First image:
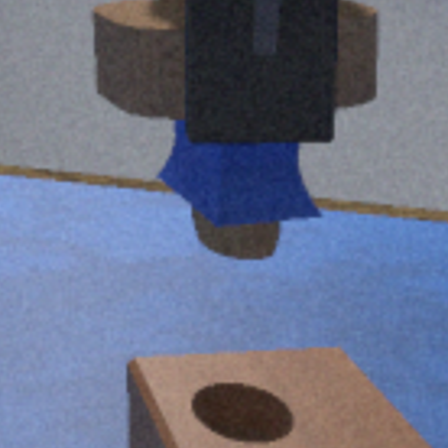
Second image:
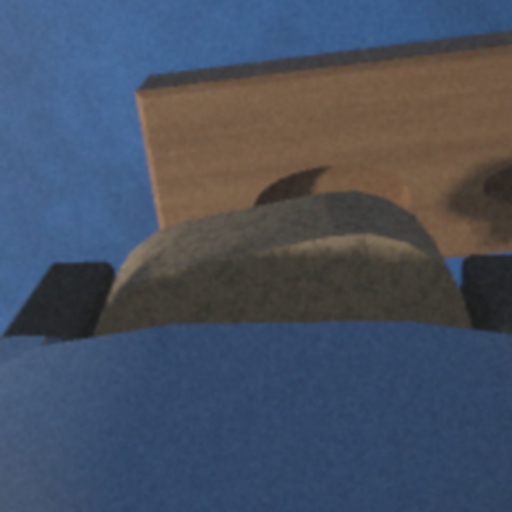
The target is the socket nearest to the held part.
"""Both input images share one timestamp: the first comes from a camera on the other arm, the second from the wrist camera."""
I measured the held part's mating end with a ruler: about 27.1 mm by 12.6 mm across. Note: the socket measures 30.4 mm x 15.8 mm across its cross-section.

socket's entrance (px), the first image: (242, 411)
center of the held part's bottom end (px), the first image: (235, 241)
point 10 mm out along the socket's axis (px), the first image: (242, 352)
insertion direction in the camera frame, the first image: [0.00, 0.95, 0.32]
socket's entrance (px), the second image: (330, 205)
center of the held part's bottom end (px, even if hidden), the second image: (281, 264)
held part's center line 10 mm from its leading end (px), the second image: (283, 294)
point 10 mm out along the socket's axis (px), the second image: (334, 224)
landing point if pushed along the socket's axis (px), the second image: (281, 207)
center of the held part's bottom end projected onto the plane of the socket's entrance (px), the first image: (234, 392)

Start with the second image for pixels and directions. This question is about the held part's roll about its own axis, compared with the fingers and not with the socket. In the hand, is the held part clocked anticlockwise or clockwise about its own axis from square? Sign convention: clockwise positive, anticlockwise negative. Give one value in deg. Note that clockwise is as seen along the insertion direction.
-10.8

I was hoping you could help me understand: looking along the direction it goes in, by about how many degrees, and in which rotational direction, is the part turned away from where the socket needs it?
5.2° counterclockwise

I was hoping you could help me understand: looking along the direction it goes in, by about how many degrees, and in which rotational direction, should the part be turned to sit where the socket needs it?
5.2° clockwise

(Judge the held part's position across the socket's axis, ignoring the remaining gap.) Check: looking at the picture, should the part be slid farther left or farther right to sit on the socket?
Farther right

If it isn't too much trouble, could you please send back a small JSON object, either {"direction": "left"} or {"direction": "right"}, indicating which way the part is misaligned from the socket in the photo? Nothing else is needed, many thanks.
{"direction": "left"}

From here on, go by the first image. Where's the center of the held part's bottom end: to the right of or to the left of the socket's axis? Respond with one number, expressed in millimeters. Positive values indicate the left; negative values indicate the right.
1.3
